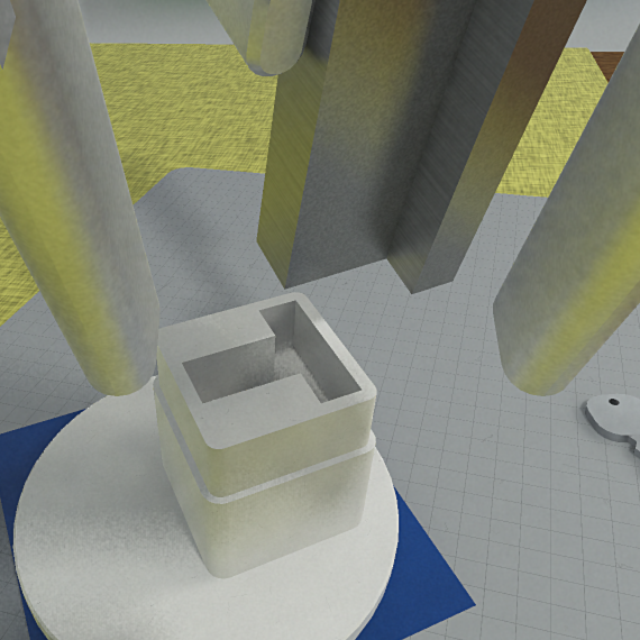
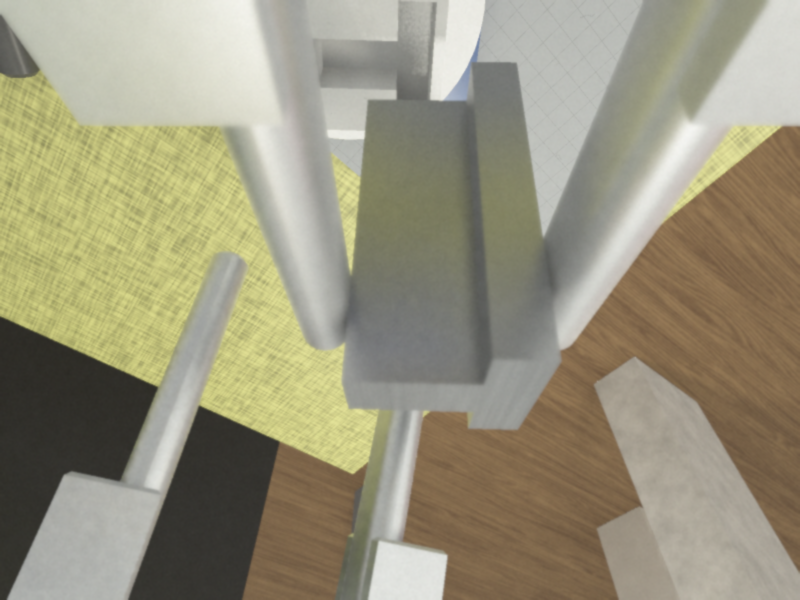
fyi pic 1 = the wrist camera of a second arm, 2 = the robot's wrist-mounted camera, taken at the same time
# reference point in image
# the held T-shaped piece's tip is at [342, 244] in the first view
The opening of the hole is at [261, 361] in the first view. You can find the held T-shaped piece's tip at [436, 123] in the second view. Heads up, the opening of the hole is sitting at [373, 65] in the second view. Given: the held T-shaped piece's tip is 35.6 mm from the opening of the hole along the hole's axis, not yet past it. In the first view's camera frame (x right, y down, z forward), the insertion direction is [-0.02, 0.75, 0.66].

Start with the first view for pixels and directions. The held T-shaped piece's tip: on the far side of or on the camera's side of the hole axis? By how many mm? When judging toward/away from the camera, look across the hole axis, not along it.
far side, 7.5 mm
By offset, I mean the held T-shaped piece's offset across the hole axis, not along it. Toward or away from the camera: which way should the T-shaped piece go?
Toward the camera
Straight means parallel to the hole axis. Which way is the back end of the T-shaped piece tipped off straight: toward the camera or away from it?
The back end is tipped toward the camera.
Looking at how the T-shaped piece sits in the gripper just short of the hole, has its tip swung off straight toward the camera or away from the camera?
Its tip has swung 12° away from the camera.
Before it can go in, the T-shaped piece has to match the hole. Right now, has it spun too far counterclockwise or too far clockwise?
counterclockwise
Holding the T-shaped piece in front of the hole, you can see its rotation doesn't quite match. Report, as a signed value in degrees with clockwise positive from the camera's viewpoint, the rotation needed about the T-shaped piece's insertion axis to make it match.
+2 degrees
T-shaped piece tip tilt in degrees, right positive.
-6
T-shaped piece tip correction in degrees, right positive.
6
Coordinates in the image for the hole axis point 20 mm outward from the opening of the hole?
[262, 306]
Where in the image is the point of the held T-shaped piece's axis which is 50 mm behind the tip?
[389, 71]
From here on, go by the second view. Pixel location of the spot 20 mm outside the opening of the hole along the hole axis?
[370, 90]
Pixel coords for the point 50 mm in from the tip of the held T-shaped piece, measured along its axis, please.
[438, 258]
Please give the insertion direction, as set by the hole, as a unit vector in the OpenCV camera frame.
[0.01, -0.71, 0.70]
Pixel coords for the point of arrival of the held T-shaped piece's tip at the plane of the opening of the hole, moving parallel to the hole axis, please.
[432, 75]
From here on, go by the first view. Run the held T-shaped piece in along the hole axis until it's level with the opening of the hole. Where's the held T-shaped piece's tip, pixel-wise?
[331, 347]
